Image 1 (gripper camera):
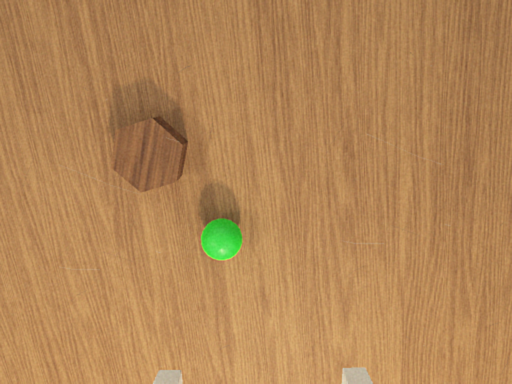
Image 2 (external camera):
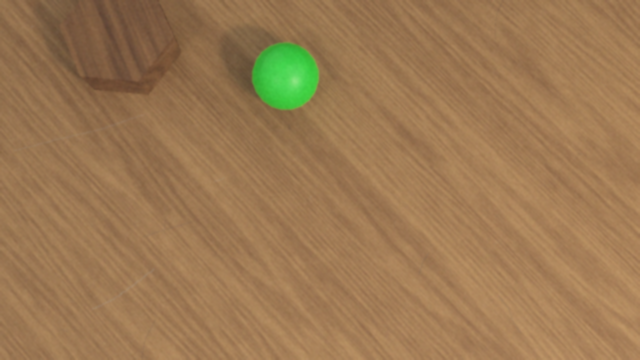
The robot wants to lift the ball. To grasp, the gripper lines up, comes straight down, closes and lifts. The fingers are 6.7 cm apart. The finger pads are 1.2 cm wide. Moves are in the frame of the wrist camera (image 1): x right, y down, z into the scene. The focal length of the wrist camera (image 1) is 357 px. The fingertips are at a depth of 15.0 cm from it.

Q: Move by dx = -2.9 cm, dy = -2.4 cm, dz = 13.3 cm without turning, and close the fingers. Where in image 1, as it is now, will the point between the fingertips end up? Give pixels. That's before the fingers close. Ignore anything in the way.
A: (222, 262)

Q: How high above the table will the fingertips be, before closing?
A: 2.1 cm

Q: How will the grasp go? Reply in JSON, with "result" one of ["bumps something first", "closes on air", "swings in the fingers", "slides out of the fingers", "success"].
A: {"result": "slides out of the fingers"}
